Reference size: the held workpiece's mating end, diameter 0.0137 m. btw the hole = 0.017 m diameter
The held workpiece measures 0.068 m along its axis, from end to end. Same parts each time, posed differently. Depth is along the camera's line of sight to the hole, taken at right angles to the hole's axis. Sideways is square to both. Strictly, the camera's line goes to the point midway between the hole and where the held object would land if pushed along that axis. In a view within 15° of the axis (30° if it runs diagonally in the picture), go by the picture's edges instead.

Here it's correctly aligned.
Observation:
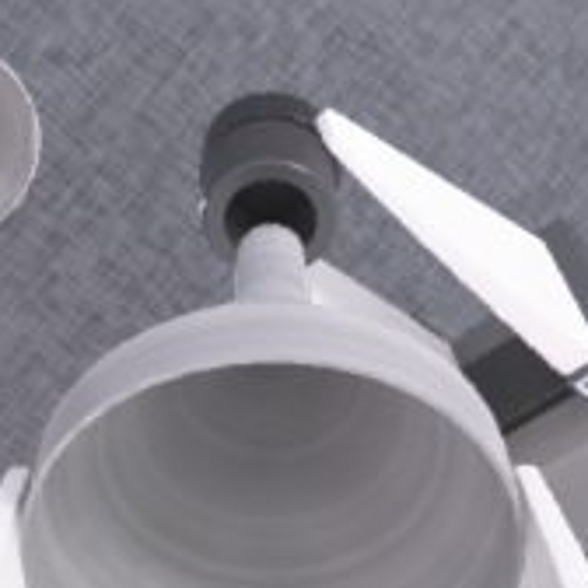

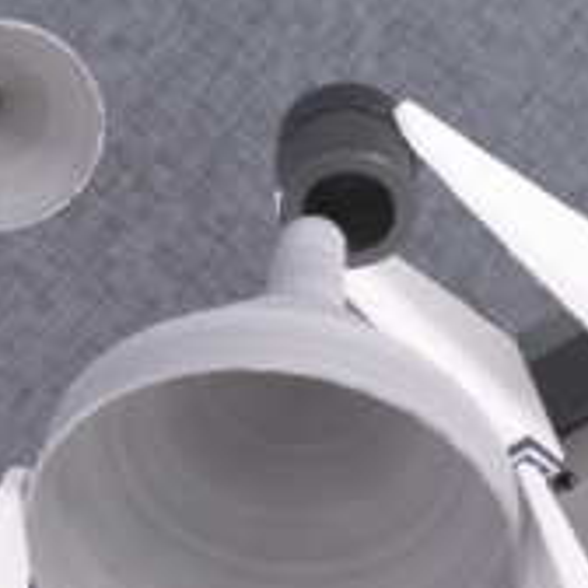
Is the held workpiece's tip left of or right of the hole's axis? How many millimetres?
6.4 mm left
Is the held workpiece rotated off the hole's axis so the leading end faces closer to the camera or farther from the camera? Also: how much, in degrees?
1° closer
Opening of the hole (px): (348, 213)
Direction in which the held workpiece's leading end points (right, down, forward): [0.12, -0.46, 0.88]
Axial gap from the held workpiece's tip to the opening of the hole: 10.6 mm

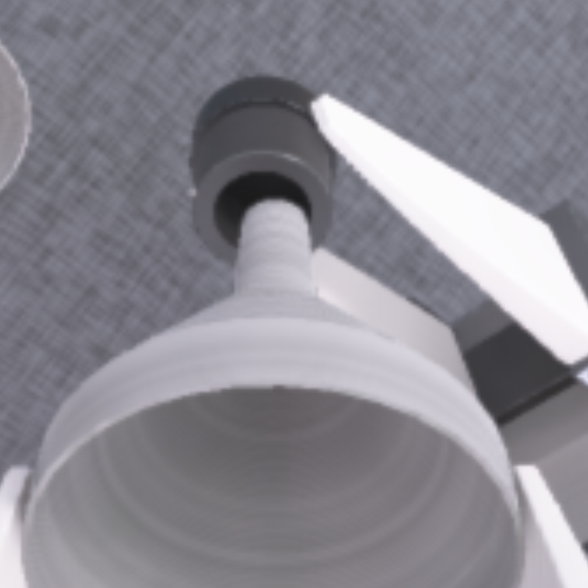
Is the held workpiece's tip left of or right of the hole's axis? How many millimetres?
2.1 mm right
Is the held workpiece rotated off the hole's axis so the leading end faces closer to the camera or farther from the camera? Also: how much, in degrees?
3° closer
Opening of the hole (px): (262, 213)
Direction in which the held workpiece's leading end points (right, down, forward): [0.01, -0.51, 0.86]
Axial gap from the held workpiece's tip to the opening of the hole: 3.9 mm

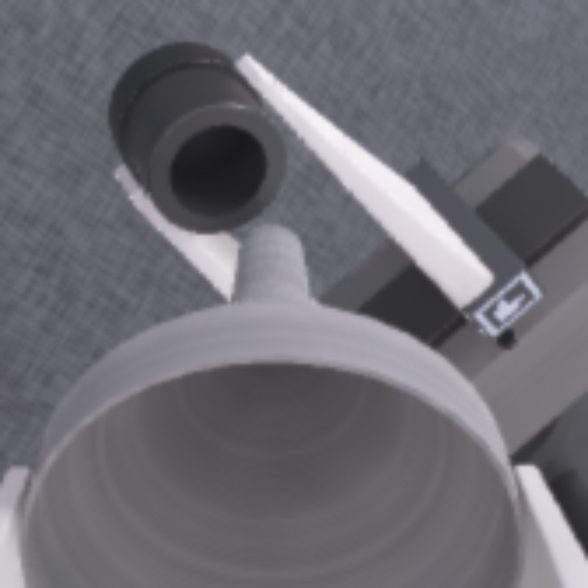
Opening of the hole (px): (218, 171)
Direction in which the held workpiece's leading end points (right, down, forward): [0.00, -0.43, 0.90]
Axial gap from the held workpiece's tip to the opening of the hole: 4.6 mm

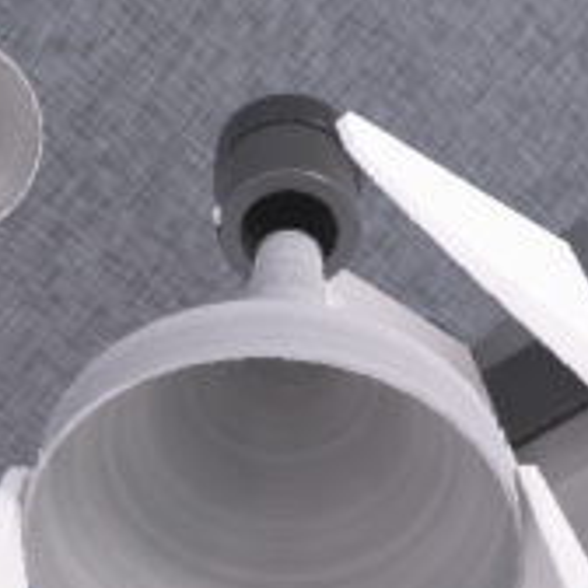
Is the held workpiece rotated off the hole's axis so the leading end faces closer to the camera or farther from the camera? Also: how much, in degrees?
2° farther
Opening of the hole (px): (289, 232)
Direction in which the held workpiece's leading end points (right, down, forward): [0.05, -0.41, 0.91]
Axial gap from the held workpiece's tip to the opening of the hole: 0.5 mm

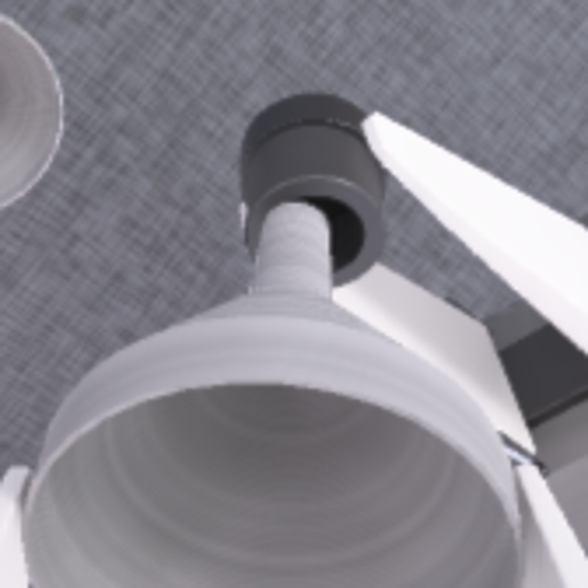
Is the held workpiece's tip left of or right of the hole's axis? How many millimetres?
3.4 mm left
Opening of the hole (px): (315, 236)
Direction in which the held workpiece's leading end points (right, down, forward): [0.07, -0.50, 0.86]
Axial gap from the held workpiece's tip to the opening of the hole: 2.1 mm

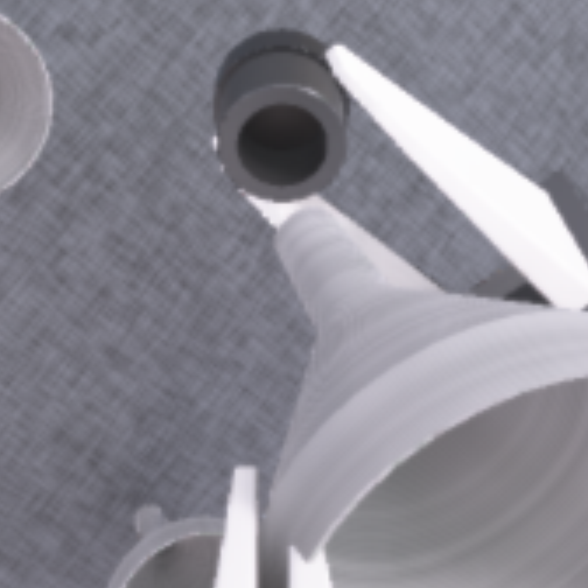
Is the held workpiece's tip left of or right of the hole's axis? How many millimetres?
3.3 mm right
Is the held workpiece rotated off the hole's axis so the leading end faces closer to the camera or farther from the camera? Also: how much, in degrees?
9° closer
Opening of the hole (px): (282, 145)
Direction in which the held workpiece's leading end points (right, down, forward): [-0.34, -0.49, 0.80]
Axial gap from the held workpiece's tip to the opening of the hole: 26.4 mm

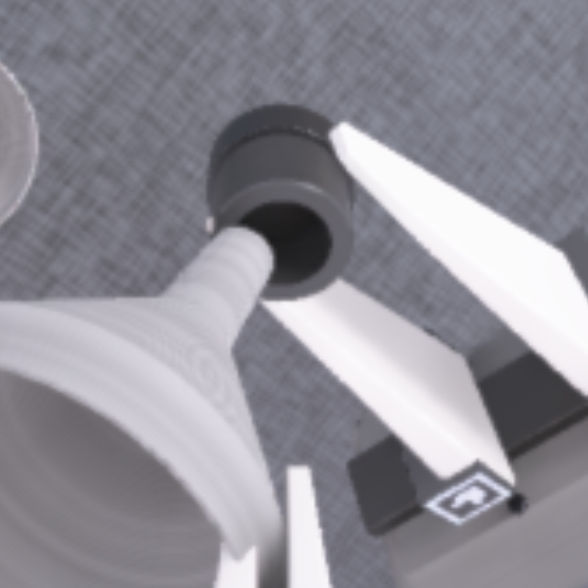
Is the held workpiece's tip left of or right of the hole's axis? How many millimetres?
6.6 mm left
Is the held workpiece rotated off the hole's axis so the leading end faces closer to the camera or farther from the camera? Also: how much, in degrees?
1° closer
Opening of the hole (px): (282, 243)
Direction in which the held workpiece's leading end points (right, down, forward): [0.36, -0.43, 0.83]
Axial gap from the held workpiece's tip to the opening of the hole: 3.0 mm
